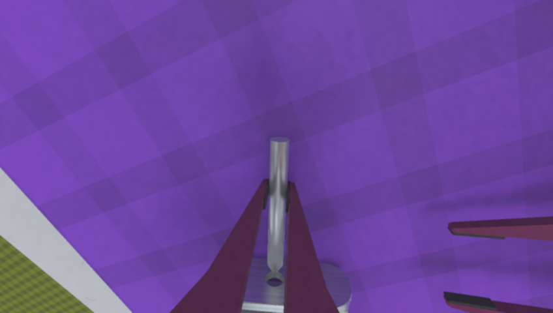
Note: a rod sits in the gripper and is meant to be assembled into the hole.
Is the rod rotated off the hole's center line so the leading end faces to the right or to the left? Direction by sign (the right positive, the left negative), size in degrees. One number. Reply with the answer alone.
-1
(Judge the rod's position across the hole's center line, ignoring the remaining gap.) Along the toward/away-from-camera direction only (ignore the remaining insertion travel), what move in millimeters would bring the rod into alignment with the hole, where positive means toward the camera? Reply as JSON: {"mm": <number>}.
{"mm": 4}
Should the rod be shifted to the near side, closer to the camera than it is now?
Yes
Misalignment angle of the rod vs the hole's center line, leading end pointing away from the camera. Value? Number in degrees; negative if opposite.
-2
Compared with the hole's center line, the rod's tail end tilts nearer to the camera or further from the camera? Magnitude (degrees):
further, 2°
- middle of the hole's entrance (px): (274, 278)
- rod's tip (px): (274, 270)
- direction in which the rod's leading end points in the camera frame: [-0.03, 0.94, 0.35]
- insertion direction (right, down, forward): [-0.02, 0.92, 0.38]
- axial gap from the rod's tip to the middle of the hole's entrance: 2 mm
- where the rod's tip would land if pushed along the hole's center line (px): (274, 273)
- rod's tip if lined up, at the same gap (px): (274, 275)
